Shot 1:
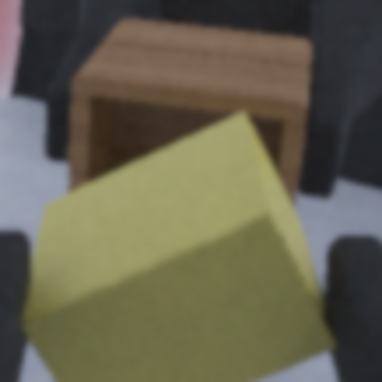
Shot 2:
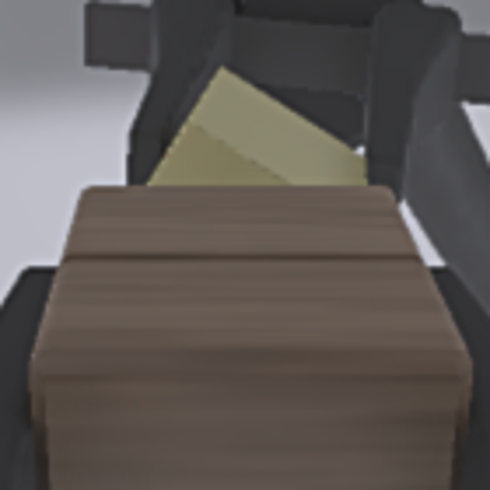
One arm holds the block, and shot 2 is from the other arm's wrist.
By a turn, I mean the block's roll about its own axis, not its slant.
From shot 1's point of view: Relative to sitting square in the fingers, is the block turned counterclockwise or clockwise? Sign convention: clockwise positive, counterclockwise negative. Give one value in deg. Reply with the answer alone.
-27.8
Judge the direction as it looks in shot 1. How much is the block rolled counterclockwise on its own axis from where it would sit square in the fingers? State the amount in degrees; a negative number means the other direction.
27.8
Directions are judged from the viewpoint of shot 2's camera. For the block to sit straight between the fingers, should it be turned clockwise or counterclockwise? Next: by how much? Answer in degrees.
counterclockwise, 27.8°
